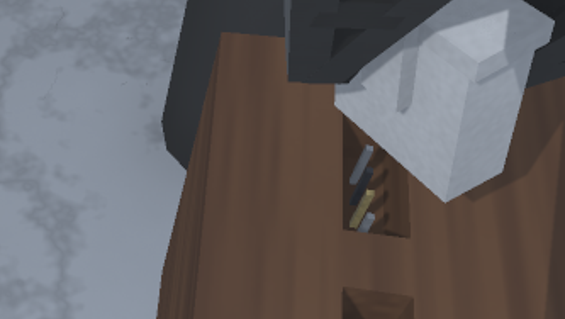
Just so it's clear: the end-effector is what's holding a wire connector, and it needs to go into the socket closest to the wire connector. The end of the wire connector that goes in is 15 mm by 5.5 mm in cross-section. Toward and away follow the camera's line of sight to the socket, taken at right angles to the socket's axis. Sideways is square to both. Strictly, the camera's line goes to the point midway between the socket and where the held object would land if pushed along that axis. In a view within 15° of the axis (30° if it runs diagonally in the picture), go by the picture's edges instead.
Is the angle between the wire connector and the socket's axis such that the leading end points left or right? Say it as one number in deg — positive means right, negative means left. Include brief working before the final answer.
Leading end at [413, 138]
10 mm back along its center line: [424, 58]
If it were straight, that would be at [458, 57]
The difference has a component of 29.5 px left
At about 13.09 px/mm, that's 29.5 / 13.09 = 2.3 mm
Its rear end leans asin(2.3 / 10) = 13° that way, so its leading end points right
Answer: 13
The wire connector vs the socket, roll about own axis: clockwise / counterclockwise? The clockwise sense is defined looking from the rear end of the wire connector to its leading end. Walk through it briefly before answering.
Across its leading end, its midline runs from [386, 153] to [440, 124]
Matched to the socket, that would run from [379, 140] to [447, 137]
So it's rolled about 36° counterclockwise
Answer: counterclockwise
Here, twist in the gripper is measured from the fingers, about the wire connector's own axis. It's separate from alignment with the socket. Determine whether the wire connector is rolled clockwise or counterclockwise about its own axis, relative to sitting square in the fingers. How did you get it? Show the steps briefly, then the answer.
Across its leading end, its midline runs from [386, 153] to [440, 124]
Square in the fingers, that would run from [380, 144] to [446, 132]
So it's rolled about 25° counterclockwise
Answer: counterclockwise
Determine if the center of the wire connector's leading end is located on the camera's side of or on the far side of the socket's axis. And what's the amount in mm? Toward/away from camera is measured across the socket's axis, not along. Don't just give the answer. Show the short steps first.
Leading end at [413, 138], socket at [375, 171]
Gap along the axis ≈ 7.9 mm
Pushed straight in, it lands at [383, 192]
Its miss has a component of 16.4 px towards the camera
Scale that way ≈ 7.67 px/mm
Offset = 16.4 / 7.67 = 2.1 mm
Answer: 2.1 mm to the camera's side
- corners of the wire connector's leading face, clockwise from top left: [334, 107], [385, 79], [501, 174], [444, 205]
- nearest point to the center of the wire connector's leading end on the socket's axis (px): [403, 117]
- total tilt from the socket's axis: 14°
